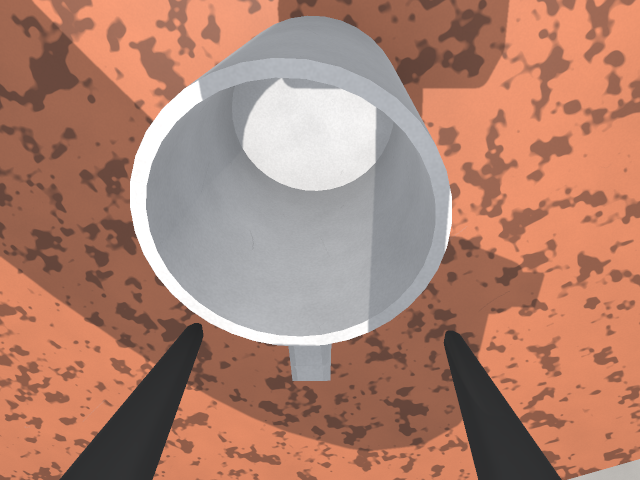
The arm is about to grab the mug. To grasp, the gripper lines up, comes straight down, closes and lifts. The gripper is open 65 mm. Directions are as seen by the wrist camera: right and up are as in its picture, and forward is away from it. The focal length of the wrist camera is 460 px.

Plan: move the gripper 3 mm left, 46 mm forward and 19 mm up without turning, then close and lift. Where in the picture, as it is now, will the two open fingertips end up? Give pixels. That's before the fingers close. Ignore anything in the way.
[227, 254] and [403, 258]

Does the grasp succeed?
Yes

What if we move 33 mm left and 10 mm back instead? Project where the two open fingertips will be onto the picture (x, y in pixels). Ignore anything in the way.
[59, 338] and [321, 346]

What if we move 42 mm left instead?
[46, 330] and [285, 337]
